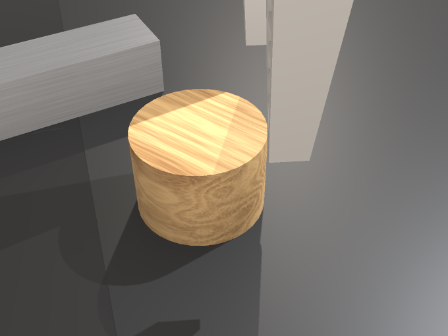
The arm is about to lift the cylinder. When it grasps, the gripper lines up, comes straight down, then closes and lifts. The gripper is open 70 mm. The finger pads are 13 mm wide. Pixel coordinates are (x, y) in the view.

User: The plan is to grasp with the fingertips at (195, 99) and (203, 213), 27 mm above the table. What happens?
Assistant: It's held firmly, and lifts cleanly.
